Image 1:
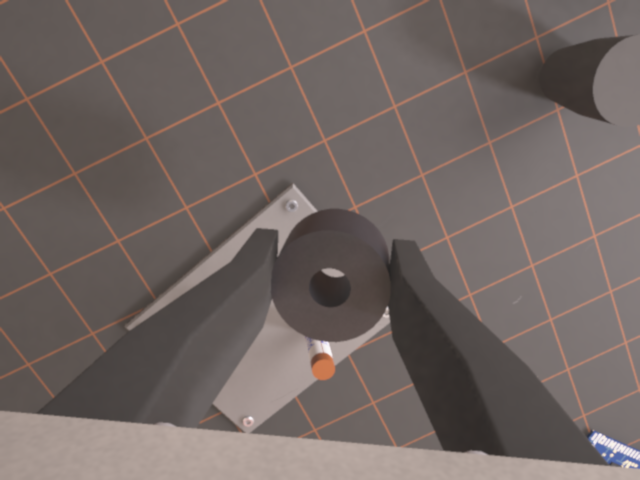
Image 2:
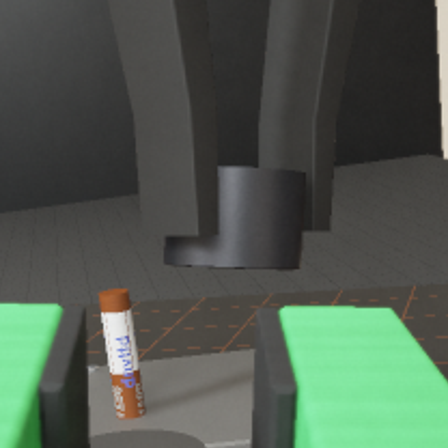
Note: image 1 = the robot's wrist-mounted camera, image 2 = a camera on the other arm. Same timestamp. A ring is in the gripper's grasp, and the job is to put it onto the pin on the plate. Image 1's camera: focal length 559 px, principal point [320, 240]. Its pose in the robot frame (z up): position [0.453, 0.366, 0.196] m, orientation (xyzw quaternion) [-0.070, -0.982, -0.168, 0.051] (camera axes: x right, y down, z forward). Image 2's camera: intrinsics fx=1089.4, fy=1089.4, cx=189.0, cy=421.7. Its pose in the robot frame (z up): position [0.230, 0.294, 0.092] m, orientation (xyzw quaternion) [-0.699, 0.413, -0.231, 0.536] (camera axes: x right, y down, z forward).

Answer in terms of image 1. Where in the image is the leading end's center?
[335, 259]
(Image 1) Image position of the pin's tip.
[323, 369]
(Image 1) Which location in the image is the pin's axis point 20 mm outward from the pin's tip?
[332, 406]
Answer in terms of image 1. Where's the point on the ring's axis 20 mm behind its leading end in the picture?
[330, 286]
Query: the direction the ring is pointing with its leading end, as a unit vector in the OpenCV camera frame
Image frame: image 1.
[0.10, -0.31, 0.94]
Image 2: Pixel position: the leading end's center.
[232, 266]
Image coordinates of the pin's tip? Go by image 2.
[113, 292]
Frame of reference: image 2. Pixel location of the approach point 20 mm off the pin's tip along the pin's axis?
[102, 213]
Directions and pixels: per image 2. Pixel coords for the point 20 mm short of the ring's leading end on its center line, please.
[235, 176]
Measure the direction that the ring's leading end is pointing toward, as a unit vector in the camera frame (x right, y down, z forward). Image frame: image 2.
[-0.03, 0.99, 0.17]
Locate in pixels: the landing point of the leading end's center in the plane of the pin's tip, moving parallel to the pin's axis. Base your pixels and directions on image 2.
[236, 303]
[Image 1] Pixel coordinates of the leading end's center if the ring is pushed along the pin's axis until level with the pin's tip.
[331, 249]
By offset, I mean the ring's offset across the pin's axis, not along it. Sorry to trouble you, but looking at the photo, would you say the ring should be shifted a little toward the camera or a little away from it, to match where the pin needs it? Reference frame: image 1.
away
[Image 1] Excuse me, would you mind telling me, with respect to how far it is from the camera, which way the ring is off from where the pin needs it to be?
Too near the camera
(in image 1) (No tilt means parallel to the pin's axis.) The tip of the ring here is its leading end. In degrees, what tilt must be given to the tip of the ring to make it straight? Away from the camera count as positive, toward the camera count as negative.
-4°
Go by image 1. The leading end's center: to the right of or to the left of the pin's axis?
right
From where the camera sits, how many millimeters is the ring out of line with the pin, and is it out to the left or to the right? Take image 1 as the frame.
14 mm, to the right
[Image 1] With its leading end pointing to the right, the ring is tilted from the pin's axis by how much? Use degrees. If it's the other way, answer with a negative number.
12
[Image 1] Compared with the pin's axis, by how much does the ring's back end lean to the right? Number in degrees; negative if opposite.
-12
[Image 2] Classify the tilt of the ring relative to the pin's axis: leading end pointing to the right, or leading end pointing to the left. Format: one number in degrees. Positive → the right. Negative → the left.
-9
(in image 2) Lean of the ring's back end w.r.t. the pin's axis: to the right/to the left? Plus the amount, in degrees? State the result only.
right, 9°
